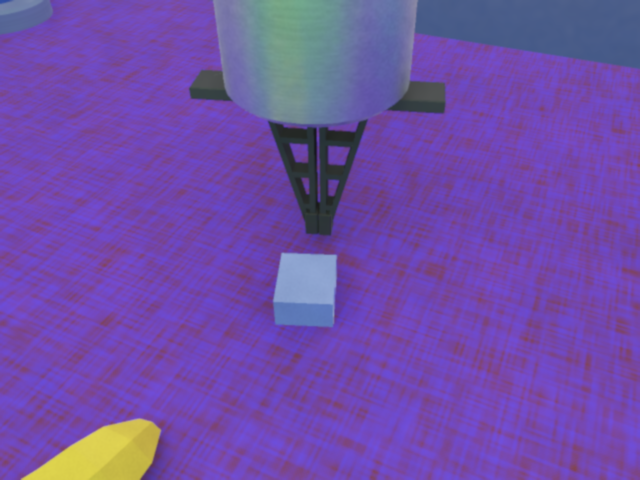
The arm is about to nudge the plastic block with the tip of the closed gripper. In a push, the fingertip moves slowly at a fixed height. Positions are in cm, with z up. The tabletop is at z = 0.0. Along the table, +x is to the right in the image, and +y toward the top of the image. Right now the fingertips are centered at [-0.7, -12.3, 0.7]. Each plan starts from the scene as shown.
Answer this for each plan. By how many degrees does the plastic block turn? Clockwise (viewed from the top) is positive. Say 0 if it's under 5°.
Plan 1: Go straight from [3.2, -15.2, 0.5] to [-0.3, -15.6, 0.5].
-22
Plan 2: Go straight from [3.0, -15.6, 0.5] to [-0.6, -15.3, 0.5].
-31
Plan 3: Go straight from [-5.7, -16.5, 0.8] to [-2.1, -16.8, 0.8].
0
